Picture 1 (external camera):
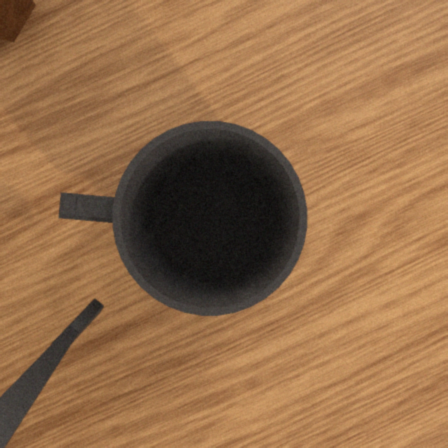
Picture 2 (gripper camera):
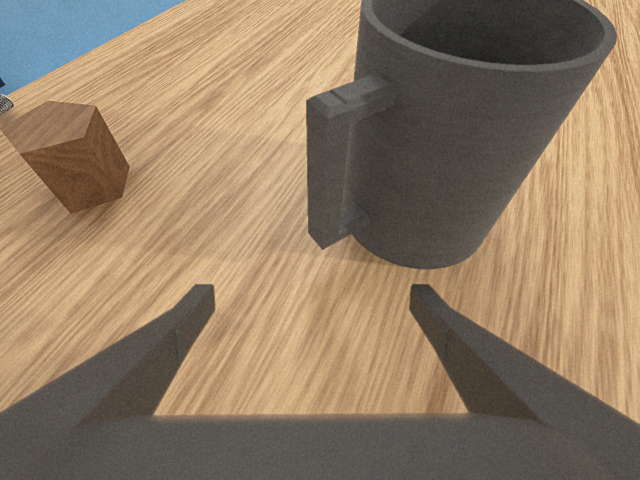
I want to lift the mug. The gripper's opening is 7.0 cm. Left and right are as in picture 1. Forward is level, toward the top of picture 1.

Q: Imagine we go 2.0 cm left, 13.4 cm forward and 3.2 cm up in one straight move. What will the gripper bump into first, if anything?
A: The mug
